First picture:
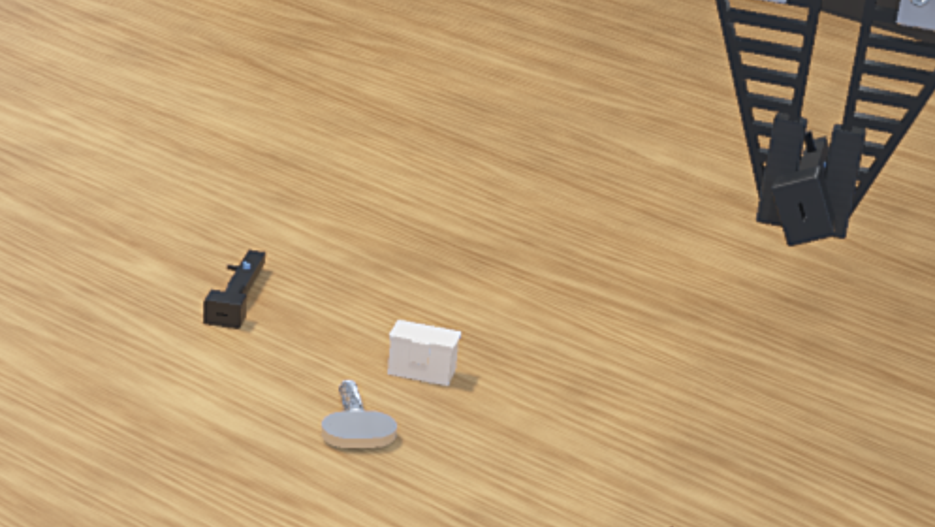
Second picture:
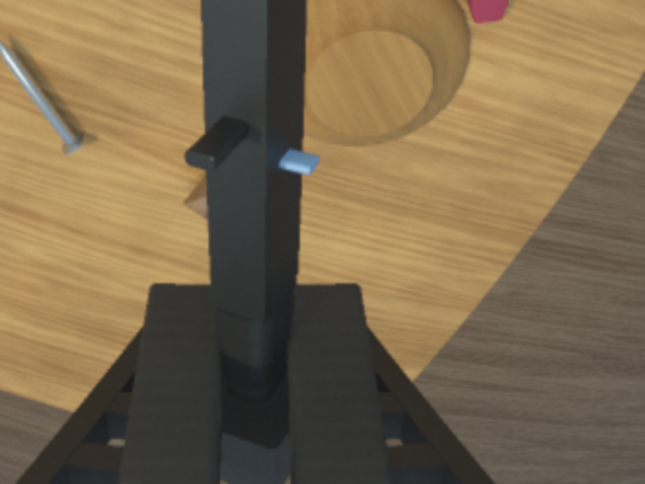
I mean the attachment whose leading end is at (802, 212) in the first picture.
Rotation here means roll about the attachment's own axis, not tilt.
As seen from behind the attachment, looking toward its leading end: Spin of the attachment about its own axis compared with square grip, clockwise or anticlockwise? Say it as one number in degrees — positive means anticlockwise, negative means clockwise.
-25.6
